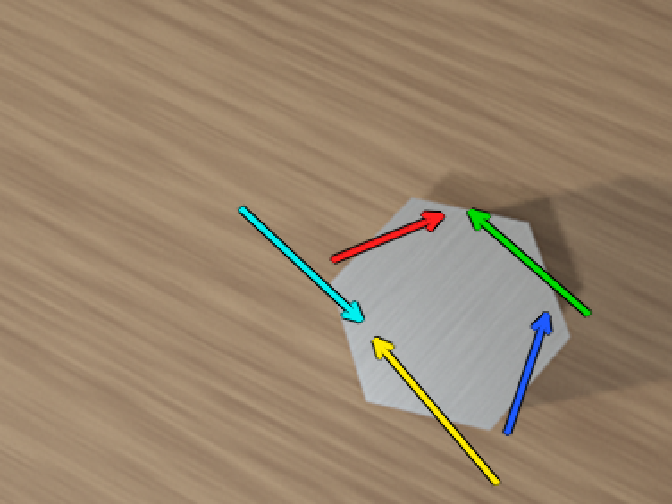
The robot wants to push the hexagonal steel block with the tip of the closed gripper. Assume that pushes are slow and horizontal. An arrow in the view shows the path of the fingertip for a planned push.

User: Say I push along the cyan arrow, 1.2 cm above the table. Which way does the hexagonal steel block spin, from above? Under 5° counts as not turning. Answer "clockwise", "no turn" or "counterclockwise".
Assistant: counterclockwise
